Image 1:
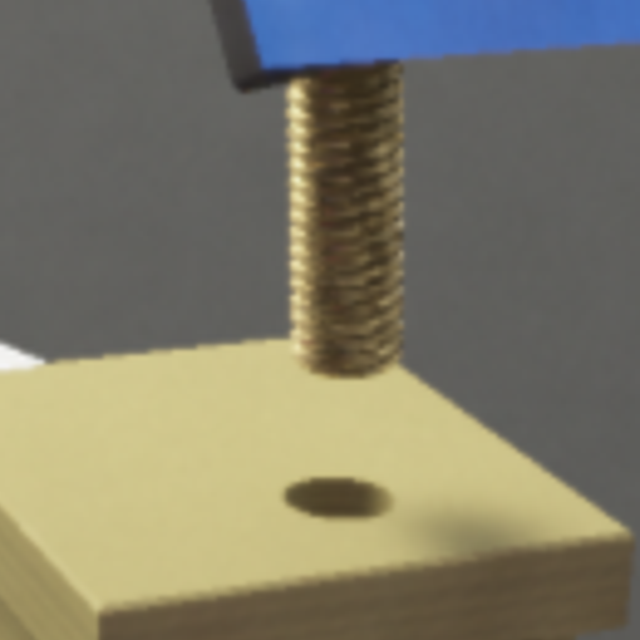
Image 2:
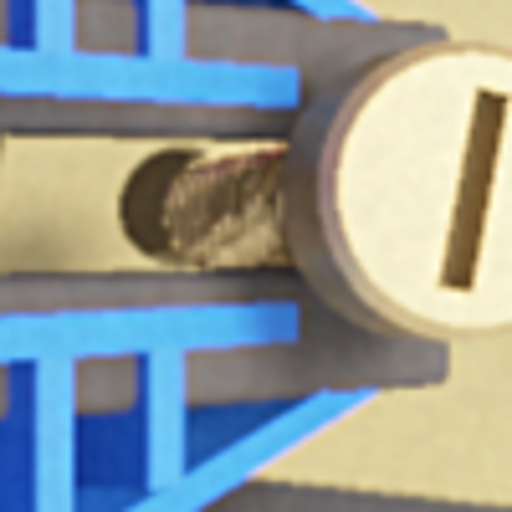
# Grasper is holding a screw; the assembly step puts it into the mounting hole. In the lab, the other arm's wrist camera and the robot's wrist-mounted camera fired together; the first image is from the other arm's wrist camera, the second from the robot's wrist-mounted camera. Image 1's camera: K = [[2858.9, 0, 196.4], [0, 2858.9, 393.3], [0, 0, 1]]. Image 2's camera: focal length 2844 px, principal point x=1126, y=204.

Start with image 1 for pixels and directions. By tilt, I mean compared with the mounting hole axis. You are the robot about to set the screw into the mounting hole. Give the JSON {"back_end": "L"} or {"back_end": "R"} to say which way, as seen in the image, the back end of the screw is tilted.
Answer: {"back_end": "L"}

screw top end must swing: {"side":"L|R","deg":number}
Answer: {"side":"R","deg":3.5}

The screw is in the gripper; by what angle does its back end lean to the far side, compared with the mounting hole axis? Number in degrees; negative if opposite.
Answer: -7.2

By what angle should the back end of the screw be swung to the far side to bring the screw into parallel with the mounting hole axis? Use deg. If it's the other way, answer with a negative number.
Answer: 7.2

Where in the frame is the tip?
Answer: x=347, y=356

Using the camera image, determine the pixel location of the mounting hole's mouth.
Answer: x=339, y=498

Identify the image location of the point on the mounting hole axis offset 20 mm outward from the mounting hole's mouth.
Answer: x=355, y=234

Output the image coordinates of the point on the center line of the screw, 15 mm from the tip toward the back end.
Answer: x=346, y=160

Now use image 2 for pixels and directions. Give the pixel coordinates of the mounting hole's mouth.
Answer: x=180, y=206

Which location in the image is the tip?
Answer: x=226, y=214

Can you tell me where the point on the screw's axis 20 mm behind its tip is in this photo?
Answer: x=322, y=205

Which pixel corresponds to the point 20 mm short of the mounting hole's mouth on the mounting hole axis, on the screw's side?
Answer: x=286, y=237

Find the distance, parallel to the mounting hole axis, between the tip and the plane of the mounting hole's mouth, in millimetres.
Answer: 11.3 mm

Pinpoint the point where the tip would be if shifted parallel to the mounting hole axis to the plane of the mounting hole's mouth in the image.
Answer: x=169, y=198

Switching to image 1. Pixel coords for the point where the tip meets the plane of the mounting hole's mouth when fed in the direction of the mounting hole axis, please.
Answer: x=338, y=503
